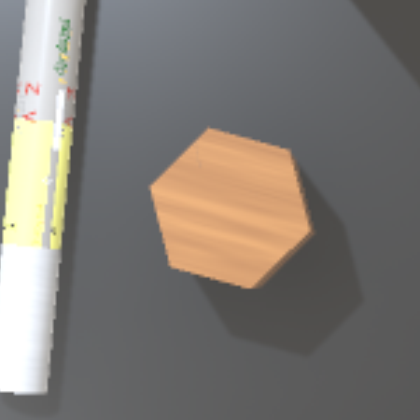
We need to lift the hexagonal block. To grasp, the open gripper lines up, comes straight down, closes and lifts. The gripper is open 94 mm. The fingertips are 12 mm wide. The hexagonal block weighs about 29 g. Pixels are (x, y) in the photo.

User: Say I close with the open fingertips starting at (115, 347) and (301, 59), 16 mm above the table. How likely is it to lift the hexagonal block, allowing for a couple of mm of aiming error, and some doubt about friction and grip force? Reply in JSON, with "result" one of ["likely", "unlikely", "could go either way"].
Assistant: {"result": "could go either way"}
